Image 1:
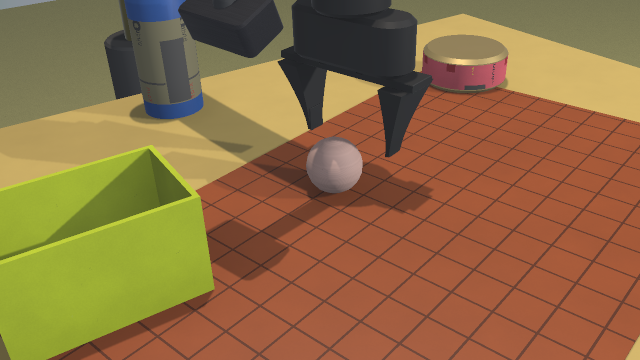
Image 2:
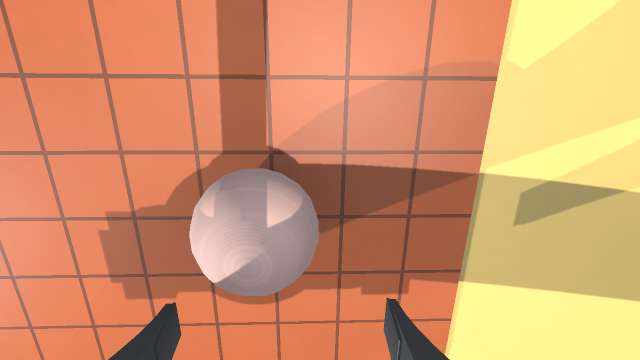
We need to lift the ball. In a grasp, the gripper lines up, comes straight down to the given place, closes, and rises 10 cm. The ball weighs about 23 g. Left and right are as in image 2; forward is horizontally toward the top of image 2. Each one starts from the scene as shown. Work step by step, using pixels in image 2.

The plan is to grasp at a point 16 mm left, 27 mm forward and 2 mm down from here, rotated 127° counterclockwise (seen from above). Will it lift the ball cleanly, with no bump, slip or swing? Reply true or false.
Open fingertips: (148, 167) and (298, 316)
Their height above the table: 24 mm
Way in: clear.
The fingers overlap it by 18 mm from their tips.
Width at the pads: 40 mm
Once gripped, the pads press on it about 10° from head-on.
Weight: about 23 g
Center of mass: (256, 230), 9 mm horizontally from the middle of where it's gripped
The pads can hold that.
Answer: true

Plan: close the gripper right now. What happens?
Open fingertips: (178, 318) and (384, 314)
Their height above the table: 26 mm
Way in: clear.
Between the pads: nothing. They close 5 mm to the side of it.
Answer: The fingers miss it, and close on air.

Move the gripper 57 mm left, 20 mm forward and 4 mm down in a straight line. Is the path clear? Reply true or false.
Path of the gripper's tip: (283, 316) to (111, 266)
Height above the table: 26 mm to 22 mm
After 33 mm, a finger hits the ball at (299, 272).
Answer: false
